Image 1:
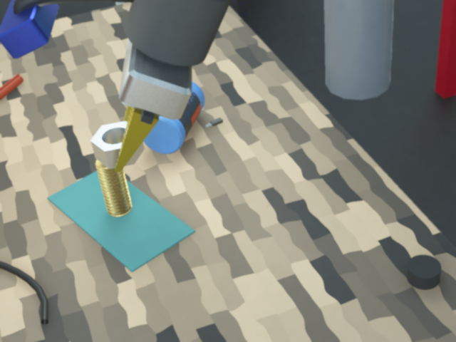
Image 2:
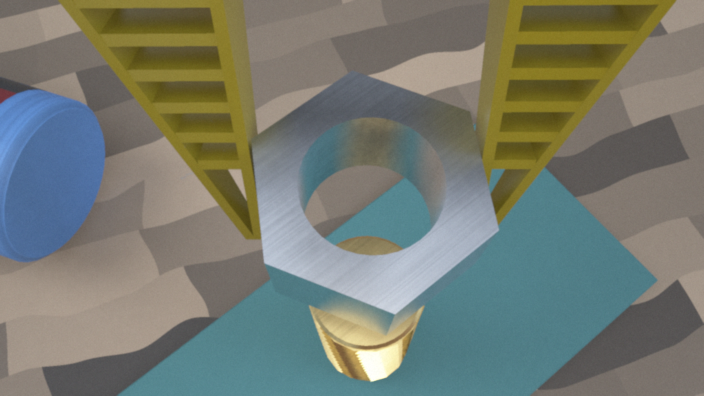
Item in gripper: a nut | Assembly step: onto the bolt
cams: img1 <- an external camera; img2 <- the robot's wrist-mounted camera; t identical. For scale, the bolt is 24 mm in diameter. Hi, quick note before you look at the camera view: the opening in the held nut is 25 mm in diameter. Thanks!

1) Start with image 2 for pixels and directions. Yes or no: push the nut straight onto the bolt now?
No. Swing the nut's rear end 2° to the left, pivoting on its lower end. Shift the nut 11.9 mm toward the viewer. Then guide it straight on.
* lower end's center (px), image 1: (120, 153)
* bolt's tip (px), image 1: (108, 160)
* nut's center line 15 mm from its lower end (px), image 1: (116, 140)
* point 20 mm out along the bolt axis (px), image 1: (103, 142)
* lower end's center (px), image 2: (367, 223)
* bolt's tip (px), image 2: (366, 290)
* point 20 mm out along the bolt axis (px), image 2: (366, 262)
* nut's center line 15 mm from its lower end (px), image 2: (370, 195)
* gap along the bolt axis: 6.0 mm
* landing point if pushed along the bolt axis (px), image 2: (367, 232)
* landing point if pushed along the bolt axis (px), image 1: (121, 159)
